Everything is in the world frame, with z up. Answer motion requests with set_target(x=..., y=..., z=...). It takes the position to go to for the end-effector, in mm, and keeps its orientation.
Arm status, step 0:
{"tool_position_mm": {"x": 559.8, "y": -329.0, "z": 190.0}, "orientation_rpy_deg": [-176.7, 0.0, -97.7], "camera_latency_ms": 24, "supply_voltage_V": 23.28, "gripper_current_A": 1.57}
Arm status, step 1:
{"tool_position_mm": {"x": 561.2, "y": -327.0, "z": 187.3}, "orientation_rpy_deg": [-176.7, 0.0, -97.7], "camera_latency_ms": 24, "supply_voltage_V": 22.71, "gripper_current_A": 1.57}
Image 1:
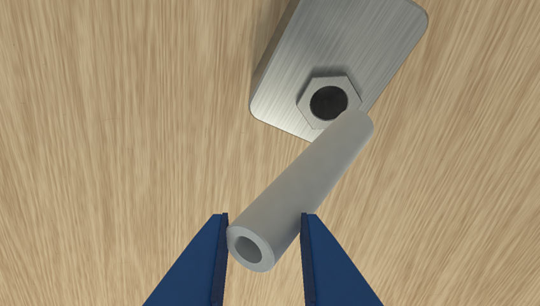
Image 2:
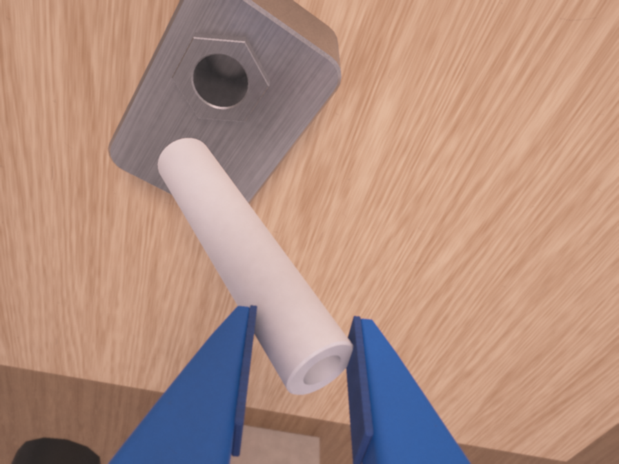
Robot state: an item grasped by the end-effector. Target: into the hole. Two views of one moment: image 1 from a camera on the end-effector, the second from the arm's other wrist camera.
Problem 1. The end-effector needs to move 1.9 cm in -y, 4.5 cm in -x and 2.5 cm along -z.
set_target(x=516.2, y=-346.0, z=162.3)

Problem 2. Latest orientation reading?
[-176.7, 0.0, -97.7]

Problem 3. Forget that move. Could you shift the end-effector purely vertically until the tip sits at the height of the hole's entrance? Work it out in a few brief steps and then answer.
Now at {"x": 561.2, "y": -327.0, "z": 187.3}
Move by {"x": 0.0, "y": 0.0, "z": -42.9}
x: 561.2 + 0.0 = 561.2
y: -327.0 + 0.0 = -327.0
z: 187.3 - 42.9 = 144.4
Answer: set_target(x=561.2, y=-327.0, z=144.4)
